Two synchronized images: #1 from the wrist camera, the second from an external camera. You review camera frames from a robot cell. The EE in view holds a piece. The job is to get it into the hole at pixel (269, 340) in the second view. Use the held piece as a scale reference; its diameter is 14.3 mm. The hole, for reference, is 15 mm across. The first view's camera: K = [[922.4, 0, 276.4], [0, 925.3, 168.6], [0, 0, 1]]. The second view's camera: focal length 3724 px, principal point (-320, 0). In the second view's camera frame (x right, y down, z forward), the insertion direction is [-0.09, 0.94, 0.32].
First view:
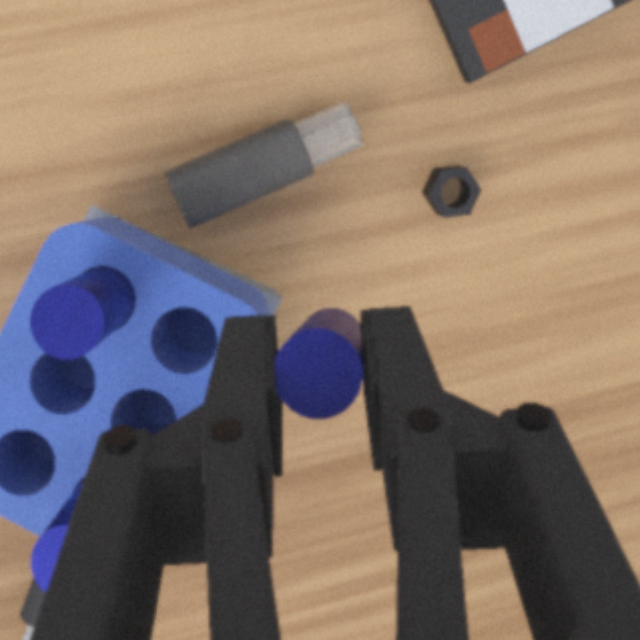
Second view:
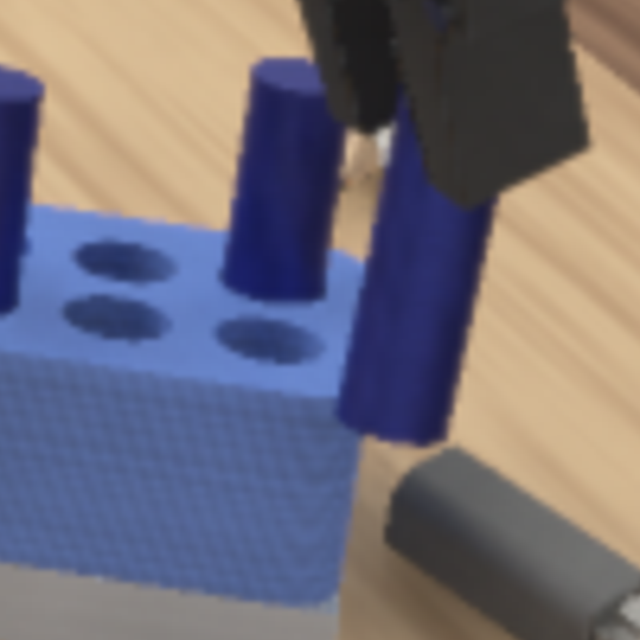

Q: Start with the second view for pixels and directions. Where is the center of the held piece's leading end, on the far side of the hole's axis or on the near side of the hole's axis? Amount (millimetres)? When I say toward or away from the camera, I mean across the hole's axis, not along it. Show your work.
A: The second view: leading end at (391, 425), hole at (269, 340)
The first view: leading end at (331, 340), hole at (184, 340)
Let g be the gap along the axis, d the offset away from the second view's camera, and s the offset to the right in the second view
s ≈ 16.8 mm
In the second view it looks -8.0 mm out along the axis: 0.92 g + 0.38 d - 0.01 s = -8.0
In the first view it looks 26.1 mm across the axis (right is positive): -0.99 d - 0.12 s = 26.1
Solving: g = 3.2 mm, d = -28.4 mm
Answer: near side, 28.4 mm
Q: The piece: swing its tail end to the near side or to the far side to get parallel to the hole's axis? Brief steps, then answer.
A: If it were straight, the piece would be seen about 67° from end-on
It's seen about 72° from end-on
Its tail end leans 72 - 67 = 5° to the far side, so its leading end points to the near side
Answer: near side
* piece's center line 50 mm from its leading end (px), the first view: (319, 369)
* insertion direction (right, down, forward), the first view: [0.03, 0.00, 1.00]
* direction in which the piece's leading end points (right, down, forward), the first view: [0.10, 0.09, 0.99]
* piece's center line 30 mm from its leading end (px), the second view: (438, 197)
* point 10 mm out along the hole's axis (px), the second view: (280, 271)
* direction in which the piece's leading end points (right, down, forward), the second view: [-0.15, 0.96, 0.23]
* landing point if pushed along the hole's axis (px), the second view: (387, 447)
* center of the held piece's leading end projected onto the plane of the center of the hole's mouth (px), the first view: (331, 338)
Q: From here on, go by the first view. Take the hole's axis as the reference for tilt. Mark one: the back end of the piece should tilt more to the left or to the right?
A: right
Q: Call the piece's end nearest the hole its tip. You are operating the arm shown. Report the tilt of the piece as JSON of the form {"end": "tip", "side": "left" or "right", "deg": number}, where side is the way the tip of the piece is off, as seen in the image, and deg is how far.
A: {"end": "tip", "side": "right", "deg": 4}
